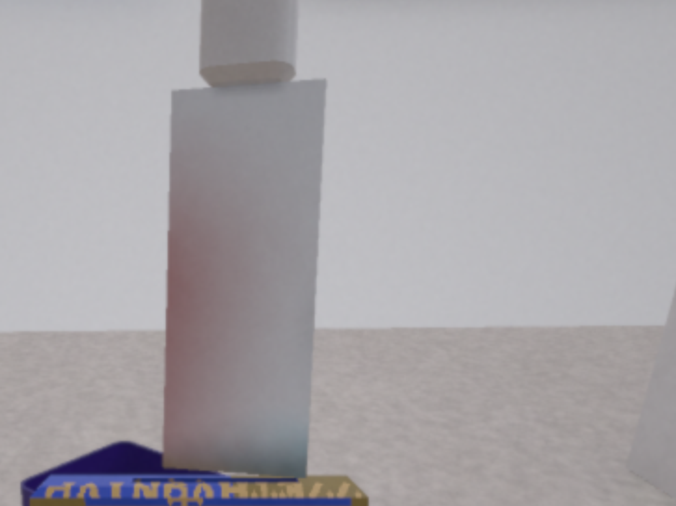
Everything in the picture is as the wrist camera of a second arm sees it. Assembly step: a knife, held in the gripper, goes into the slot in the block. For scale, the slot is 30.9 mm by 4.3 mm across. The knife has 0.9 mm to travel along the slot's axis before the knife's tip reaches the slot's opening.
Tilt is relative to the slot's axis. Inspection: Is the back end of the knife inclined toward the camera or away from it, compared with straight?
The back end is inclined 2° away from the camera.
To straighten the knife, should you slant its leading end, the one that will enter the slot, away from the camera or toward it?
away
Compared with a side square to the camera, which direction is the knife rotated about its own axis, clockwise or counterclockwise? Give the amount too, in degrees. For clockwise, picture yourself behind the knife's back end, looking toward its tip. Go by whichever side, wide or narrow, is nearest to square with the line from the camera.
clockwise, 13°
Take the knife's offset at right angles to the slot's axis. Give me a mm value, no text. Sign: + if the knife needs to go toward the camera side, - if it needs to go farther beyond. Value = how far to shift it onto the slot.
2.6
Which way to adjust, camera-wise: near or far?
Near.
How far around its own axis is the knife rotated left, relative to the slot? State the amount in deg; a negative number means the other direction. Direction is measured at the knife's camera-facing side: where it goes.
17
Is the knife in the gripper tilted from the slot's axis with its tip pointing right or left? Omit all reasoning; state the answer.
left
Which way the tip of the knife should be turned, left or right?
It should be turned to the right.
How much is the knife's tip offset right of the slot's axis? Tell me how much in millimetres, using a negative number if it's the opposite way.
3.3
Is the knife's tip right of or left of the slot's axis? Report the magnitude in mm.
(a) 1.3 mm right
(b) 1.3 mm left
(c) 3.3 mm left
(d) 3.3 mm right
d
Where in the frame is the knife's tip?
[232, 472]
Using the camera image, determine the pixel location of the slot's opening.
[215, 480]
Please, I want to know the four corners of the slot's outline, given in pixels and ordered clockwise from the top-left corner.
[133, 477], [296, 477], [299, 482], [131, 482]
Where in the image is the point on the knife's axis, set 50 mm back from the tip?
[242, 199]
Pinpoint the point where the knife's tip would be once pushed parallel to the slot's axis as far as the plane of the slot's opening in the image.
[232, 477]
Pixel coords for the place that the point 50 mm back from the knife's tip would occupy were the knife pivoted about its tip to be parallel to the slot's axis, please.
[235, 197]
